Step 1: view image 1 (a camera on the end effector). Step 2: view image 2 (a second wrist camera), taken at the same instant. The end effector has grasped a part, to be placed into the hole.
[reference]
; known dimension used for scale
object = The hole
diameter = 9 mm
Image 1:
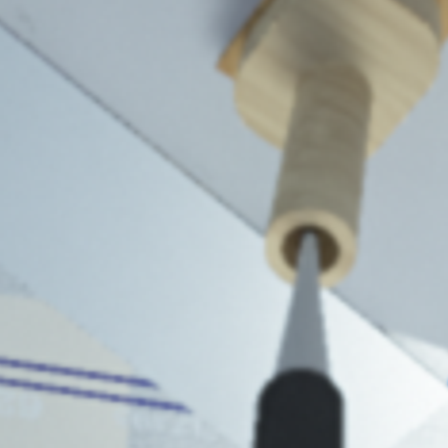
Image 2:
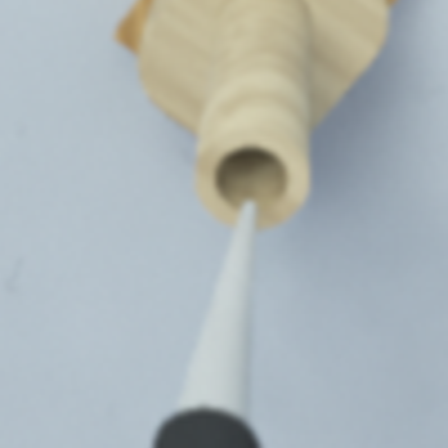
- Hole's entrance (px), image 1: [310, 250]
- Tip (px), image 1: [309, 238]
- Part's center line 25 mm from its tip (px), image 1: [305, 318]
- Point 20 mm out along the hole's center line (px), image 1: [299, 323]
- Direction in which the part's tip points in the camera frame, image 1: [-0.03, -0.53, 0.85]
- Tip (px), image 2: [249, 207]
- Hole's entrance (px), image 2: [251, 179]
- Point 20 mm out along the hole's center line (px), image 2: [245, 255]
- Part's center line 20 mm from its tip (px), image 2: [233, 298]
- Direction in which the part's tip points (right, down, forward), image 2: [0.08, -0.65, 0.75]
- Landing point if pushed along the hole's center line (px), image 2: [250, 201]
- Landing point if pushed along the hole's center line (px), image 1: [310, 232]
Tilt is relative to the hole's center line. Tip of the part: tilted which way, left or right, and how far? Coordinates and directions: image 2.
3° to the right
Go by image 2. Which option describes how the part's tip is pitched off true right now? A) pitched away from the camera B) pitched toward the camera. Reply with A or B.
B
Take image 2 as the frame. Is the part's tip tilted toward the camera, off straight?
Yes.
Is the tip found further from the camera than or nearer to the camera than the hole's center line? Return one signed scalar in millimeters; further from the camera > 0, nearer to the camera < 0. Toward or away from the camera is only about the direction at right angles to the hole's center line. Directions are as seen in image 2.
3.0
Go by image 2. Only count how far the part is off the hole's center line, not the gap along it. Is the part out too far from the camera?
Yes
